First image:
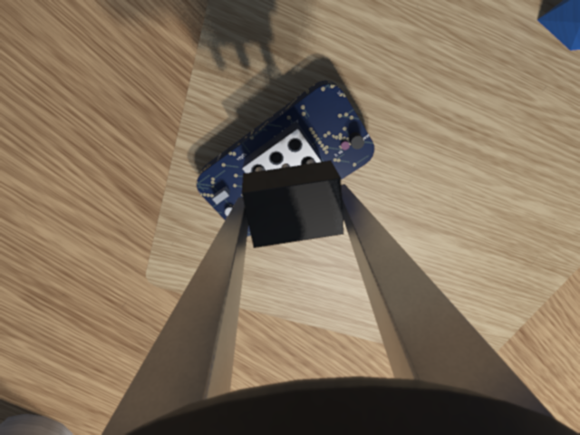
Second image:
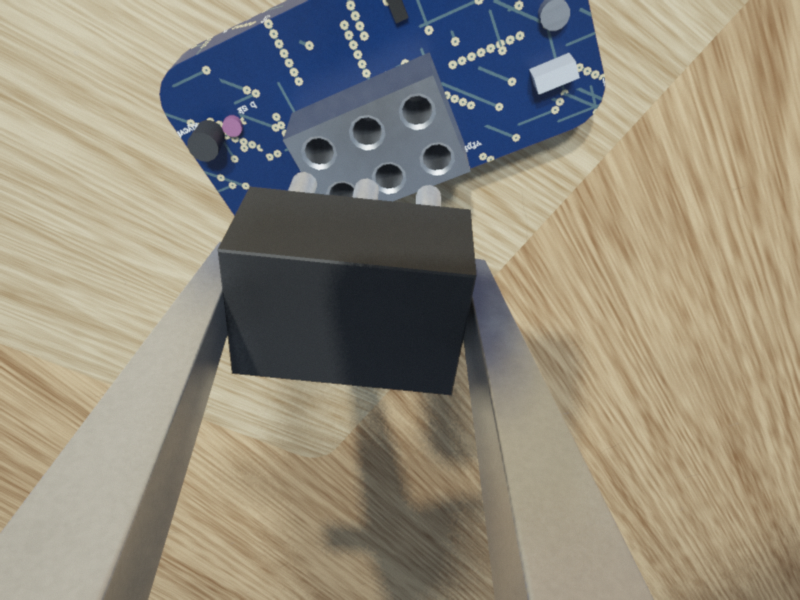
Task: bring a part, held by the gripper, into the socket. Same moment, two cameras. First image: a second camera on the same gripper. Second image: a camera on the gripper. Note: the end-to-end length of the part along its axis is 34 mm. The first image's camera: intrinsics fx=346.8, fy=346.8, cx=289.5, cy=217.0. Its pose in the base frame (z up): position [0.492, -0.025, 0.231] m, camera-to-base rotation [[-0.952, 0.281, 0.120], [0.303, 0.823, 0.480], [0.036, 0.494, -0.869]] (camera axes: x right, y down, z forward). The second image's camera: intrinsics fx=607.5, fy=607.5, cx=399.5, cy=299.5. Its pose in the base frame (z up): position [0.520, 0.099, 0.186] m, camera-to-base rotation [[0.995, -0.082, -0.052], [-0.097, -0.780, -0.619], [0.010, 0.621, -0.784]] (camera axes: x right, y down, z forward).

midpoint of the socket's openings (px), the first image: (282, 166)
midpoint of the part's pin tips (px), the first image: (287, 179)
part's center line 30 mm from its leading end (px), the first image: (294, 209)
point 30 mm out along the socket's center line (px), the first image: (284, 190)
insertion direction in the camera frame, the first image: [-0.04, -0.49, 0.87]
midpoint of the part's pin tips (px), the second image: (365, 216)
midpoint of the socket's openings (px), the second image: (378, 156)
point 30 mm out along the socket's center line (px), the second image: (375, 225)
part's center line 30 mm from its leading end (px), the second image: (347, 311)
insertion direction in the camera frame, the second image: [-0.01, -0.62, 0.78]
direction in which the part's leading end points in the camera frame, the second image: [0.05, -0.61, 0.79]
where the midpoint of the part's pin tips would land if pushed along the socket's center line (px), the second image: (368, 164)
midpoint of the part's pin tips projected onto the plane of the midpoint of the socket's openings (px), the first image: (286, 162)
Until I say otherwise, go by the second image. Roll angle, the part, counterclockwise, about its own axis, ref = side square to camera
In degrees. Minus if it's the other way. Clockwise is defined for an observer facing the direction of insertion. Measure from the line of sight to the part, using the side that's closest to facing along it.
6
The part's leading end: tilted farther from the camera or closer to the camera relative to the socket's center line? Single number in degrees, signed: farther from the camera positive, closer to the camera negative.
0
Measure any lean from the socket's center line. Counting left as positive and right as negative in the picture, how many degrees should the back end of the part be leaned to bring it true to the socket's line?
-3°
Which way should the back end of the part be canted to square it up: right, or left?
It should be canted right.
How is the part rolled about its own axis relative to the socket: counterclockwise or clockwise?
clockwise
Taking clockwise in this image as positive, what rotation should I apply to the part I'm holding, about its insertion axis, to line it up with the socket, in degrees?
-28°
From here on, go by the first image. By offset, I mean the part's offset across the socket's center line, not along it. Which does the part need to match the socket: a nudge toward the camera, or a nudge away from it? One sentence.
It needs a nudge away from the camera.
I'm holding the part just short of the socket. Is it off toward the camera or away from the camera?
It's off toward the camera.
